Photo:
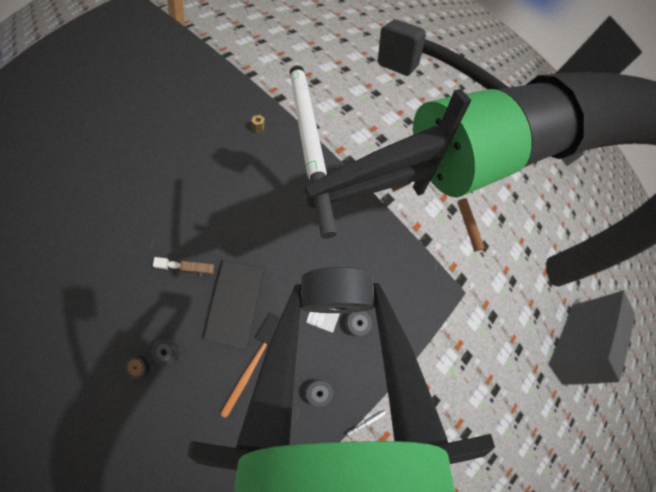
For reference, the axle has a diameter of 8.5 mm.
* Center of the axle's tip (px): (328, 235)
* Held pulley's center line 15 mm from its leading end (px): (337, 306)
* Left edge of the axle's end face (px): (320, 236)
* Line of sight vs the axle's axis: 68.6°
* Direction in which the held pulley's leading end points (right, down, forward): [-0.01, -0.94, 0.34]
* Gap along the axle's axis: 2.2 cm
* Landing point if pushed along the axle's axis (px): (329, 235)
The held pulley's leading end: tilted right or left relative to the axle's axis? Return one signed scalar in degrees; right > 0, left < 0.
+9.5
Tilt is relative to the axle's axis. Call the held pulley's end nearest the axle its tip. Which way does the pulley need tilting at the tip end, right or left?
Left
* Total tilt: 9.6°
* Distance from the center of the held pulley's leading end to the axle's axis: 0.0 cm
